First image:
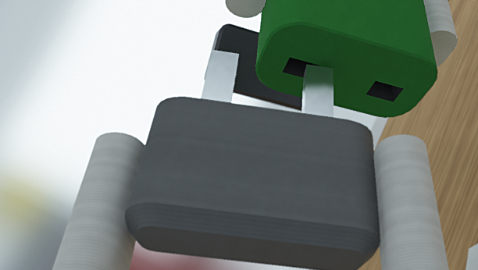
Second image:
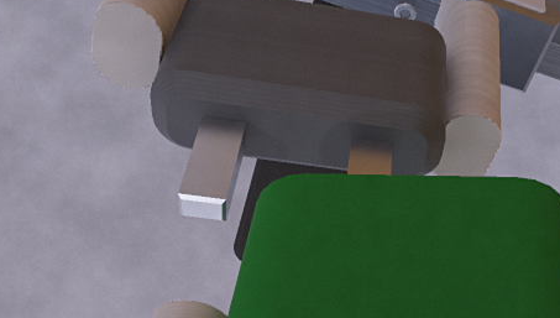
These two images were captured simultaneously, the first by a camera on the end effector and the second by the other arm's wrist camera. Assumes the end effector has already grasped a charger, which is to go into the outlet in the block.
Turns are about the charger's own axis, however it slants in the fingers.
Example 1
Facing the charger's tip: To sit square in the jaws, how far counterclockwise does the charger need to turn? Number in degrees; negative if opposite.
-10
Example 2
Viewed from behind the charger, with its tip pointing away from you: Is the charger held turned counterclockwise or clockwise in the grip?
Clockwise
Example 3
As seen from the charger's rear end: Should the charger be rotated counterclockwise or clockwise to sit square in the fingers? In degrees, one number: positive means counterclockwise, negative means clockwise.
10
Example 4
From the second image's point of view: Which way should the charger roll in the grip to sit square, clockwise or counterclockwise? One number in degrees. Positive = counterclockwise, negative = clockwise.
-10
